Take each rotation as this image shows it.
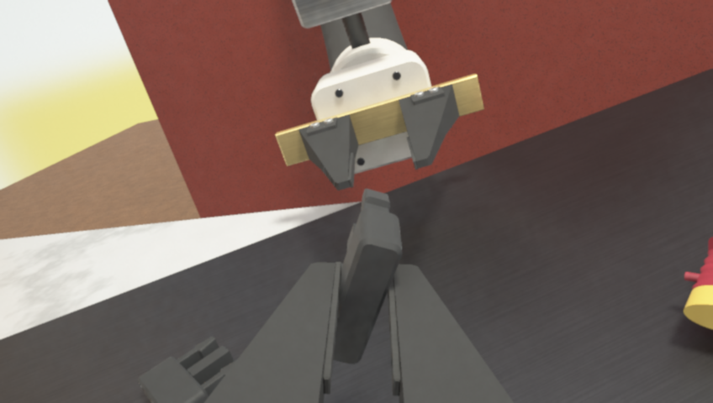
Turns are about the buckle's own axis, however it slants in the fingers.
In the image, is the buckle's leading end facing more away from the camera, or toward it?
away

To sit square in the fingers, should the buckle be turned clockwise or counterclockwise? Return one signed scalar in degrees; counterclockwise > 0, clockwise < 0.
16

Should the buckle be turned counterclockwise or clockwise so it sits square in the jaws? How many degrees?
16° counterclockwise
